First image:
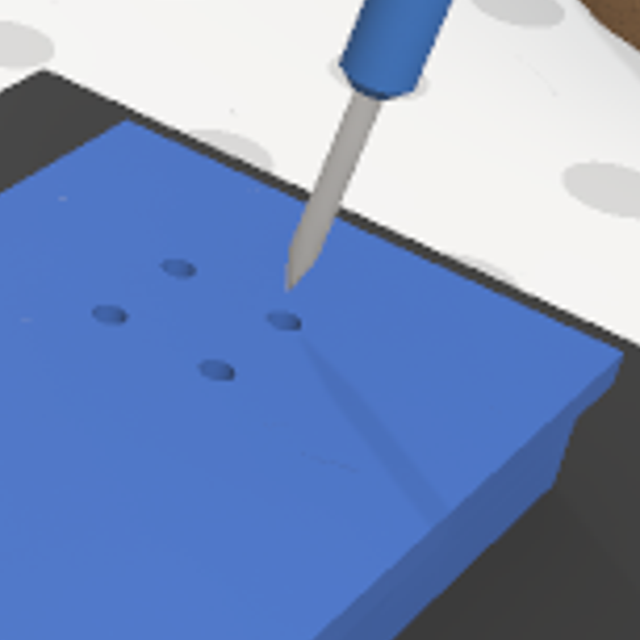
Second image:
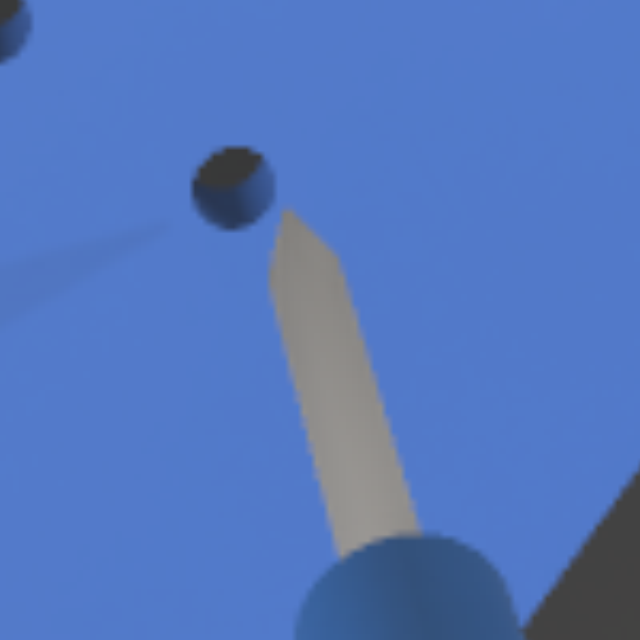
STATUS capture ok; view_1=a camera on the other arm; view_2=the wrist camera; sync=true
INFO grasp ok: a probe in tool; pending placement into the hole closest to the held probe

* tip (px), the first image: x=287, y=290
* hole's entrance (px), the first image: x=284, y=320
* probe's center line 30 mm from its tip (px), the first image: x=373, y=84
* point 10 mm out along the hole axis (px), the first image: x=301, y=254
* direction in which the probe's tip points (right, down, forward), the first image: [-0.22, 0.82, 0.53]
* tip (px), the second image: x=287, y=212
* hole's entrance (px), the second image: x=233, y=188
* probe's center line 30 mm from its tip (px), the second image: x=397, y=610
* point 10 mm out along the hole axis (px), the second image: x=257, y=275
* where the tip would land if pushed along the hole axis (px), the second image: x=279, y=187
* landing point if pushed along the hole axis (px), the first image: x=282, y=310
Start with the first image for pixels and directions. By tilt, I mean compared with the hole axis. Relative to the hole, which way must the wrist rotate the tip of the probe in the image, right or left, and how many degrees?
Right, 7 degrees
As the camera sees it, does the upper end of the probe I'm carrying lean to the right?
Yes
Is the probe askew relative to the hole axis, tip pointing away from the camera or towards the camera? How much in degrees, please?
towards, 3°
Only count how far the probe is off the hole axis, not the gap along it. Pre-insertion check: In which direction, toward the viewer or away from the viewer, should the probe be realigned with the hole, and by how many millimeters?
Toward the viewer, 2.4 mm
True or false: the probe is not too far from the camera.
False
